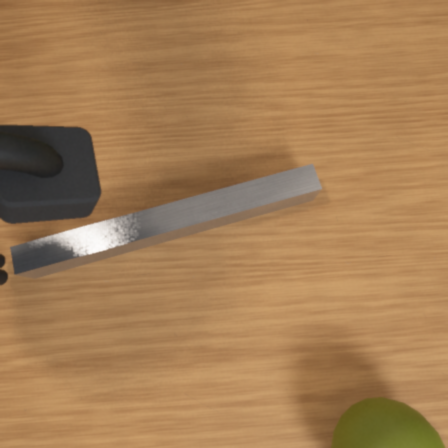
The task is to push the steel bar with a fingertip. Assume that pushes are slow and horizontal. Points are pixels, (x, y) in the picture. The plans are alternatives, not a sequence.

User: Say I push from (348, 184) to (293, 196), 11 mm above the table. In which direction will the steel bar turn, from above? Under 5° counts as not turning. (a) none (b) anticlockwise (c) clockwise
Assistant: a

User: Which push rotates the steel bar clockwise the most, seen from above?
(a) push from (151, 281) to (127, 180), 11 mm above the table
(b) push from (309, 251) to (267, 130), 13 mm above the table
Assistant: (a)
